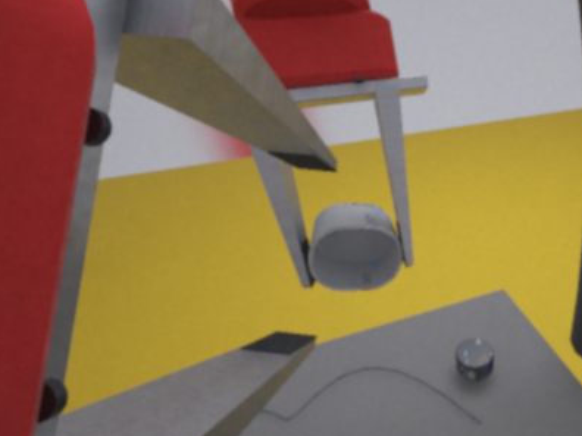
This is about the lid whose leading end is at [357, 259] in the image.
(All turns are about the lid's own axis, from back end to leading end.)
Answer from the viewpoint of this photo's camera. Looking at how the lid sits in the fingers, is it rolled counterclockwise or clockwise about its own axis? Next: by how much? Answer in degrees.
clockwise, 13°
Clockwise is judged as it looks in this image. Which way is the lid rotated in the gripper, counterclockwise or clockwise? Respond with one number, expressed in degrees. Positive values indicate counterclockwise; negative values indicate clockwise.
-13
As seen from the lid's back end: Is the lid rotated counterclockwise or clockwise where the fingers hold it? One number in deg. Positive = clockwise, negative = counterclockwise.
-13
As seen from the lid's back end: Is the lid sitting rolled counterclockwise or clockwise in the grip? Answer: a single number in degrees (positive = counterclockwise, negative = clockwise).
13
